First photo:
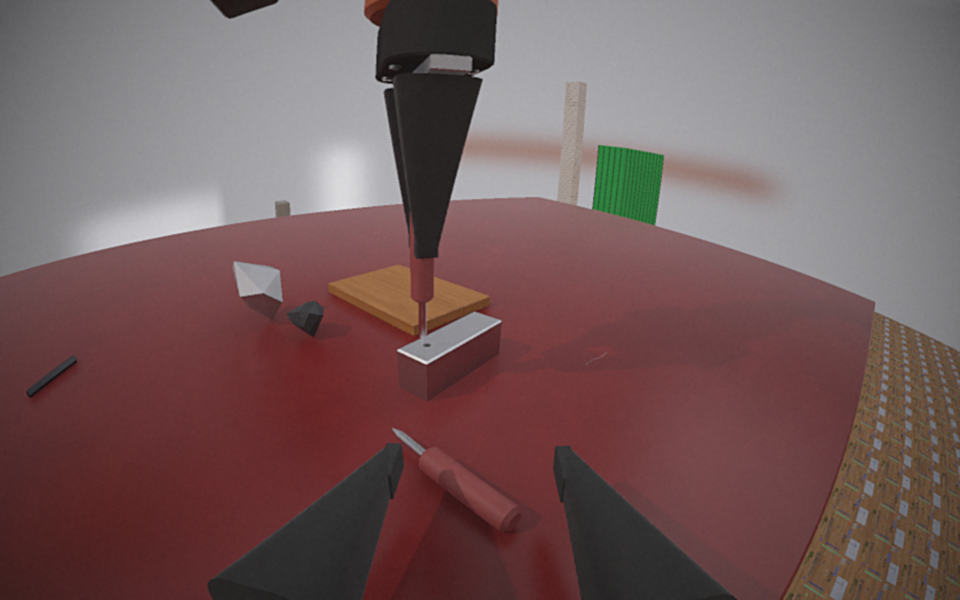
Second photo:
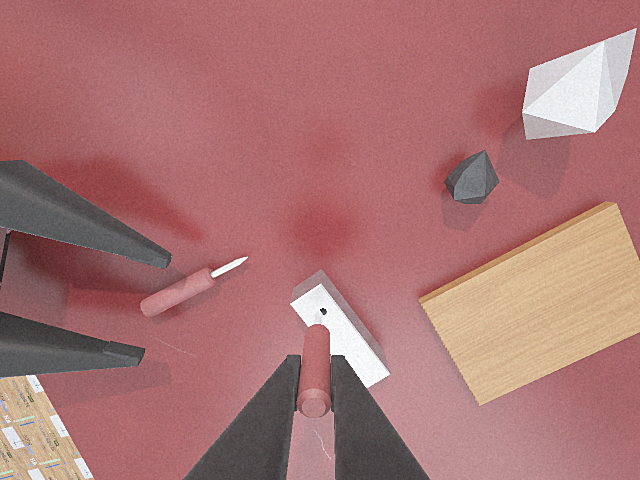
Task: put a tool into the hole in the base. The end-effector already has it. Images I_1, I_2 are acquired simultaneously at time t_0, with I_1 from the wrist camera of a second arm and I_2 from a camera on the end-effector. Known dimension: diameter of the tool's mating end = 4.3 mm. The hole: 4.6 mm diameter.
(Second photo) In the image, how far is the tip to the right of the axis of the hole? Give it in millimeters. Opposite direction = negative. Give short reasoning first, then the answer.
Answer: Tip at [319, 310], hole at [322, 311]
Gap along the axis ≈ 2.9 mm
Pushed straight in, it lands at [319, 307]
Its miss has a component of 3.9 px to the left
Scale that way ≈ 1.78 px/mm
Offset = 3.9 / 1.78 = 2.2 mm
Answer: -2.2
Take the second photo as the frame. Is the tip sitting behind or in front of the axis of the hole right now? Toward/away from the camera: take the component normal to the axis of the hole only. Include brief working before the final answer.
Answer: The second photo: tip at [319, 310], hole at [322, 311]
The first photo: tip at [422, 342], hole at [426, 345]
Let g be the gap along the axis, d the offset away from the second photo's camera, and s the offset to the right in the second photo
s ≈ -2.2 mm
In the second photo it looks -1.0 mm out along the axis: 0.45 g + 0.9 d + 0.01 s = -1.0
In the first photo it looks 1.4 mm out along the axis: 0.88 g + 0.08 d + 0.46 s = 1.4
Solving: g = 3.0 mm, d = -2.6 mm
Answer: In front
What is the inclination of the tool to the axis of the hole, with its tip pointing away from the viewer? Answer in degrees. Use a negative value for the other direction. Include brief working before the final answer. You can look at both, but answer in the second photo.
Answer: Tip at [319, 310]
50 mm back along its center line: [316, 364]
If it were straight, that would be at [316, 364]
The difference has a component of 0.2 px toward the viewer
At about 2.13 px/mm, that's 0.2 / 2.13 = 0.1 mm
Its rear end leans asin(0.1 / 50) = 0° that way
Answer: 0
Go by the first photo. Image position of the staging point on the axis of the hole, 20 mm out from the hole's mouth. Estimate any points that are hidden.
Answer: [426, 312]
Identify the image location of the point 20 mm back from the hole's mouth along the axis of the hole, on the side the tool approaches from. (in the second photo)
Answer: [322, 329]
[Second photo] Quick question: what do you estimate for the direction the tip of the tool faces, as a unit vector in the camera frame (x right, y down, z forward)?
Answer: [0.02, -0.24, 0.97]
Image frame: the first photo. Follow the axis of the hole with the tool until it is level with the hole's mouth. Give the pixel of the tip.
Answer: [422, 347]
